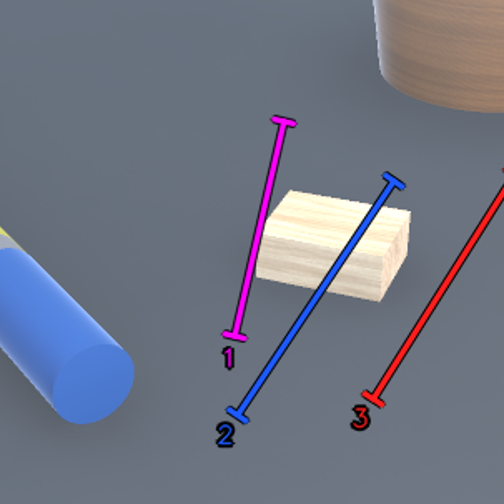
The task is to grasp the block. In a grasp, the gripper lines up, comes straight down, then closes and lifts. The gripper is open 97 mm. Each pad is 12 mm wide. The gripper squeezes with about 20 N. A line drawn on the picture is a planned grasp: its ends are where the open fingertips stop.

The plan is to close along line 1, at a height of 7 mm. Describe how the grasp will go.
It slips out as the fingers close.
